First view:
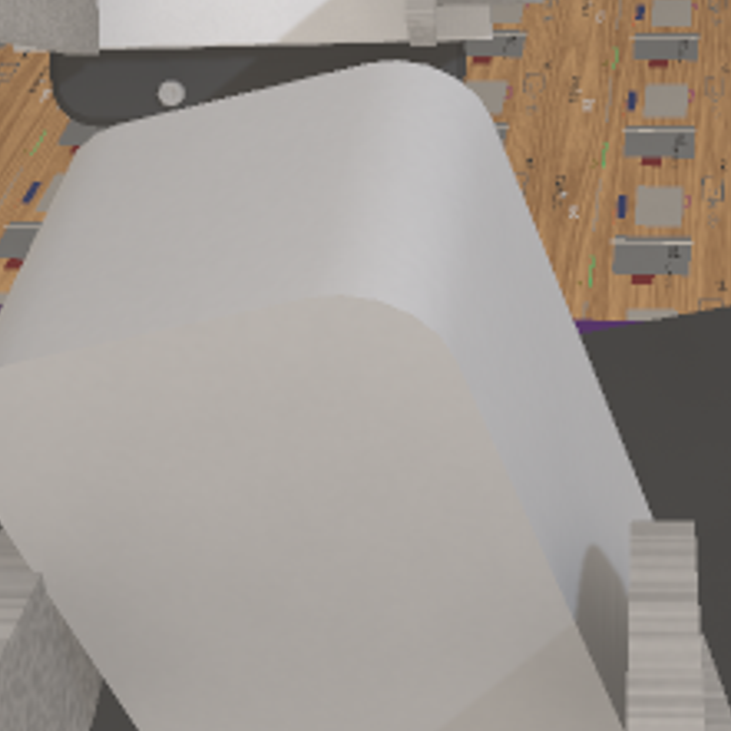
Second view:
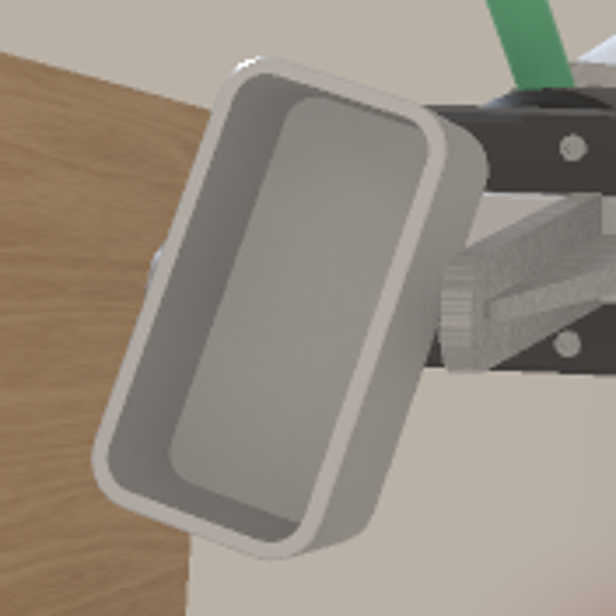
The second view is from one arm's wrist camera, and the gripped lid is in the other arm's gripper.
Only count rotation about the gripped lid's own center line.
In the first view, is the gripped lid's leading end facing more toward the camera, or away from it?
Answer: away
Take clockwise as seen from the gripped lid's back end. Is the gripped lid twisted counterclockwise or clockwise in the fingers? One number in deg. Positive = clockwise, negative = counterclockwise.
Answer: -16
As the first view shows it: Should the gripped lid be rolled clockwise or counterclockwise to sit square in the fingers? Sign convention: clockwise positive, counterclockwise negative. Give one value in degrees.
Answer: 16
